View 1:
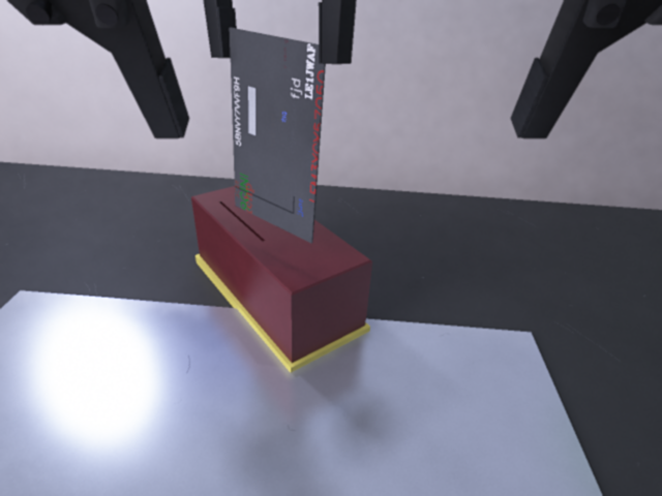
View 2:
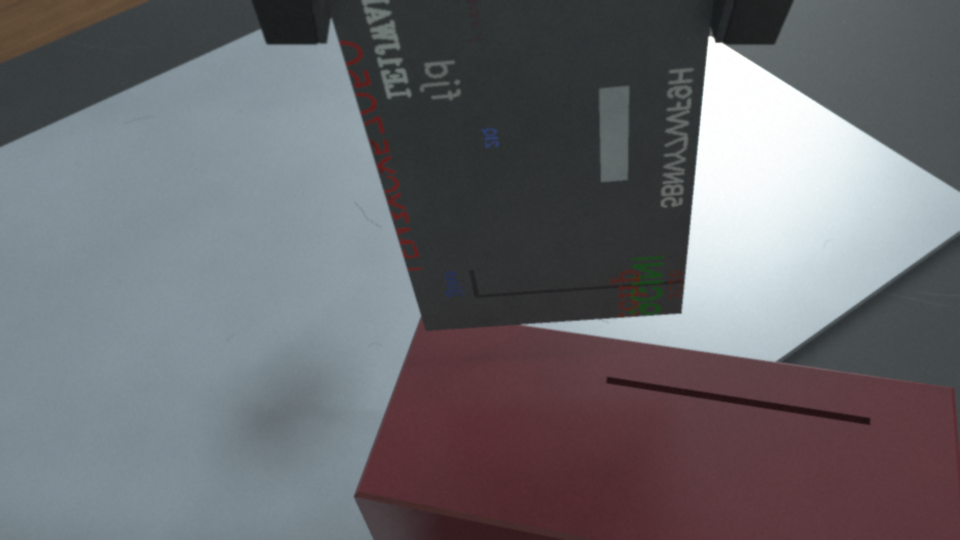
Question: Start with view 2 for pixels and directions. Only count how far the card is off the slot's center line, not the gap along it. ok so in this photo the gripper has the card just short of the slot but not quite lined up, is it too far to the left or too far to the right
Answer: too far to the left

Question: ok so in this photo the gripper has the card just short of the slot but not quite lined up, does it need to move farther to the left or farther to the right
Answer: farther to the right

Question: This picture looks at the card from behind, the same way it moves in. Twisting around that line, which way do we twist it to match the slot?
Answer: Clockwise.

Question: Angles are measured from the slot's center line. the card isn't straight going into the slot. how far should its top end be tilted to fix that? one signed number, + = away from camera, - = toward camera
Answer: +3°

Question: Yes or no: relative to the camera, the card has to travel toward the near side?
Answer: Yes
